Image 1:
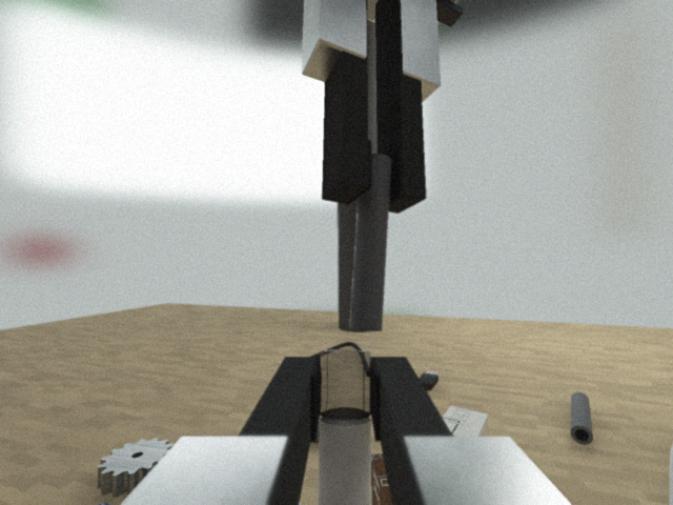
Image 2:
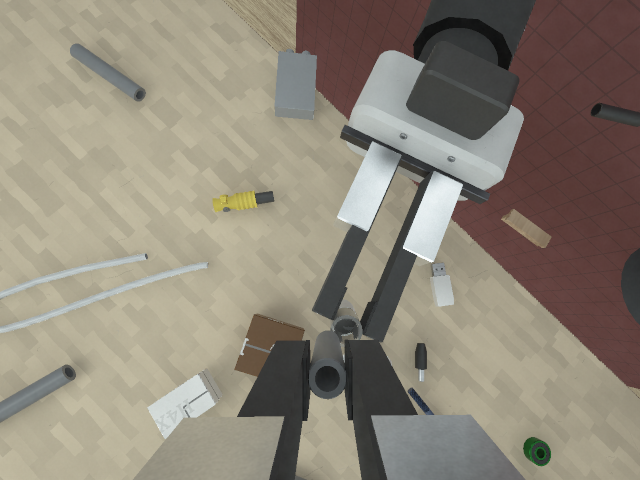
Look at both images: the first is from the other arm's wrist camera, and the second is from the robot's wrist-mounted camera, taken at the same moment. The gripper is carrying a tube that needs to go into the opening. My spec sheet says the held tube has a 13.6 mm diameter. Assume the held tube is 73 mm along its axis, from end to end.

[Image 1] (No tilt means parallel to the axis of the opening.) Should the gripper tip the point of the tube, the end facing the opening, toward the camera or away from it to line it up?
Toward the camera
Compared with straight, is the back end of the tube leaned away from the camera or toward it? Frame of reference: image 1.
Toward the camera
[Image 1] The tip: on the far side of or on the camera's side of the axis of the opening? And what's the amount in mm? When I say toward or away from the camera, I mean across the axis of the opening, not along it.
Far side, 8.8 mm
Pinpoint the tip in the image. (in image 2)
[327, 342]
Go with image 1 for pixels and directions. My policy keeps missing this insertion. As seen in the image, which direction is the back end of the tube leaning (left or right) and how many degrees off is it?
Right, 4 degrees
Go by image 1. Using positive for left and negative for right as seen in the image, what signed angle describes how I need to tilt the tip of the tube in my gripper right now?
-4°
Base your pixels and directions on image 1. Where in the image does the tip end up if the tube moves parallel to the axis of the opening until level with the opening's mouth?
[365, 349]
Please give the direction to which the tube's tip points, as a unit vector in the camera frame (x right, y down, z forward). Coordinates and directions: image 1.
[-0.07, 0.99, -0.10]
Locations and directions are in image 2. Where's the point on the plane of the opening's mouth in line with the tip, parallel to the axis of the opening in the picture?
[327, 338]
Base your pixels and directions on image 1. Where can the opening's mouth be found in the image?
[345, 350]
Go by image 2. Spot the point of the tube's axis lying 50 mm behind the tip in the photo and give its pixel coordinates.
[327, 363]
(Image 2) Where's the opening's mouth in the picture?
[346, 331]
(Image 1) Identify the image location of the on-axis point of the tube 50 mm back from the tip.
[372, 210]
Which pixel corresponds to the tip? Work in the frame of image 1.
[365, 329]
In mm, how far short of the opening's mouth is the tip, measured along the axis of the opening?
8.1 mm
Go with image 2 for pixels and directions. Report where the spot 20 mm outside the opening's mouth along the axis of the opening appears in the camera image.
[348, 341]
